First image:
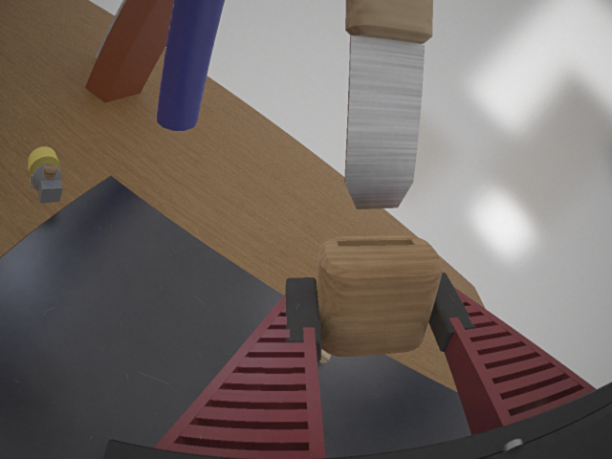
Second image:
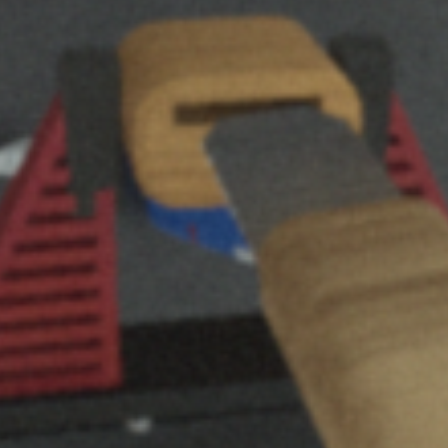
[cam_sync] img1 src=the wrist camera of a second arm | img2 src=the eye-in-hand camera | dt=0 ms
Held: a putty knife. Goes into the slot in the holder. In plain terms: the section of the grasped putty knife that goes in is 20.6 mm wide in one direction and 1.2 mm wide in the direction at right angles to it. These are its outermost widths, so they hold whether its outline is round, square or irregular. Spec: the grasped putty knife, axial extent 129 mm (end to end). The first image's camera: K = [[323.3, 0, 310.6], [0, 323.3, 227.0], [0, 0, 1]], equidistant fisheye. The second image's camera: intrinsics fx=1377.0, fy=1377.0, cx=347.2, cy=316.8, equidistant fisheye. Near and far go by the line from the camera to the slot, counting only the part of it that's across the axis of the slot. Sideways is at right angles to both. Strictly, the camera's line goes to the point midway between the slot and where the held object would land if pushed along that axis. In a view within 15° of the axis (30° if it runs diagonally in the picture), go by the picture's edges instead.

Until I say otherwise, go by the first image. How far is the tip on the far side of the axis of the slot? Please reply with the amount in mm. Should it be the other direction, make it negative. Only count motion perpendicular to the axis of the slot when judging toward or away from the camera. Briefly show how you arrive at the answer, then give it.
The first image: tip at (377, 208), slot at (376, 242)
The second image: tip at (262, 113), slot at (248, 112)
Let g be the gap along the axis, d the offset away from the first image's camera, and s the offset to the right in the first image
s ≈ -0.8 mm
In the first image it looks 9.8 mm out along the axis: 0.89 g + 0.46 d = 9.8
In the second image it looks 1.3 mm out along the axis: 0.4 g - 0.64 d + 0.65 s = 1.3
Solving: g = 9.4 mm, d = 3.1 mm
=> 3.1

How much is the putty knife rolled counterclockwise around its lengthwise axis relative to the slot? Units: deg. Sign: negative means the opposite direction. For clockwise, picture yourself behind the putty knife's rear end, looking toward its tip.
6

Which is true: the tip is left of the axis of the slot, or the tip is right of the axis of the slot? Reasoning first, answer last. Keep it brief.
Tip at (377, 208), slot at (376, 242)
Gap along the axis ≈ 9.4 mm
Pushed straight in, it lands at (374, 237)
Its miss has a component of 2.5 px left
Scale that way ≈ 3.33 px/mm
Offset = 2.5 / 3.33 = 0.8 mm
=> left
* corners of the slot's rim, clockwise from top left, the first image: (336, 239), (410, 238), (414, 244), (338, 245)
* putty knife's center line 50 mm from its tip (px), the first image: (389, 30)
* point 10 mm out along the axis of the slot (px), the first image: (379, 210)
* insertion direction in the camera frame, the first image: [-0.02, 0.90, 0.43]
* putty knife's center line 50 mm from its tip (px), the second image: (356, 268)
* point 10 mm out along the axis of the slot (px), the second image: (262, 135)
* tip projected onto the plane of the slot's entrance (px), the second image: (249, 92)

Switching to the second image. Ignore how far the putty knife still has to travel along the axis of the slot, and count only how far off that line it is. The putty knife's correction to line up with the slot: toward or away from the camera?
Away

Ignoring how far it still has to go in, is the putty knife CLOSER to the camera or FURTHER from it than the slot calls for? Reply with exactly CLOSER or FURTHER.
CLOSER
